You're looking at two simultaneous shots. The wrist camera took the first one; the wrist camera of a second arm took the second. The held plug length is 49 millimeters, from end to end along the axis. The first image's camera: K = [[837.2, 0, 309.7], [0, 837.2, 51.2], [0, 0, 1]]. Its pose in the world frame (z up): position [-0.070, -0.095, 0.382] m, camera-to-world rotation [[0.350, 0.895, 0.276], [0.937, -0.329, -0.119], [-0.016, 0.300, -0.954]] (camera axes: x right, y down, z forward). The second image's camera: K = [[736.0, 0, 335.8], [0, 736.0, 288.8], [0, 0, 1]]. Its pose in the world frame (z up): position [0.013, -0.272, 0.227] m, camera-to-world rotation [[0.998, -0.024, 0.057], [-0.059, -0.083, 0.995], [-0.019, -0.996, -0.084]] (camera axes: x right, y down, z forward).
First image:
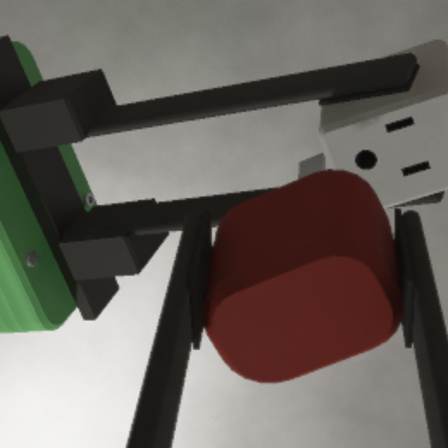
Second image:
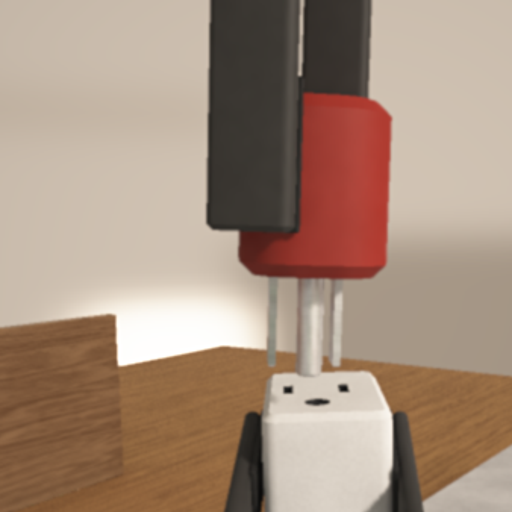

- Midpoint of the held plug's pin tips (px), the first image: (304, 188)
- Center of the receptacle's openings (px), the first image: (388, 153)
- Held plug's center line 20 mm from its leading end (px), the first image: (303, 234)
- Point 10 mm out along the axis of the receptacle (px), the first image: (389, 170)
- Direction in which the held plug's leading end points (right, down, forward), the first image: [0.00, -0.35, 0.94]
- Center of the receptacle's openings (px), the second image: (316, 394)
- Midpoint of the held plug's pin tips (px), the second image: (305, 369)
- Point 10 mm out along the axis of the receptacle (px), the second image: (315, 350)
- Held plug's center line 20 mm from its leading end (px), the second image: (308, 265)
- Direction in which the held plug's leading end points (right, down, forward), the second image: [-0.03, 1.00, 0.08]
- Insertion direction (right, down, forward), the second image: [0.02, 0.99, 0.12]
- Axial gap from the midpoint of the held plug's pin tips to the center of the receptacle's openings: 10.8 mm
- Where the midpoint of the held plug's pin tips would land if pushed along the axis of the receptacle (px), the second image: (306, 423)
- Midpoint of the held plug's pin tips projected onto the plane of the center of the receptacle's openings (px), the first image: (306, 168)

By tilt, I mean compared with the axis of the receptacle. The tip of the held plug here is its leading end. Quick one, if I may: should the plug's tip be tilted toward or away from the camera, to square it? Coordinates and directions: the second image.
Away

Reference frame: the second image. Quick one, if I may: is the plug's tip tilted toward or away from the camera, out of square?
Toward

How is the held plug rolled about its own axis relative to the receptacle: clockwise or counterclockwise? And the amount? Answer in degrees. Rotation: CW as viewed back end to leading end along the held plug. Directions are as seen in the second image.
5° counterclockwise

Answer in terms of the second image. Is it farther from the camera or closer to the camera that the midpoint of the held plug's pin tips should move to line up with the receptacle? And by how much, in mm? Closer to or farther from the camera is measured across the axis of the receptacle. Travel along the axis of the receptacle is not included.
20.9 mm farther

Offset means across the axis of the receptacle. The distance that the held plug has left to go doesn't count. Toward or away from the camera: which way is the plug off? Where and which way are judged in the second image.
Toward the camera

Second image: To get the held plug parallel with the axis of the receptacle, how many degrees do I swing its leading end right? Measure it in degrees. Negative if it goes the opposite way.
3

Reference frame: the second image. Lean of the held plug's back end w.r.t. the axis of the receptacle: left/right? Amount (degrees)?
3° right
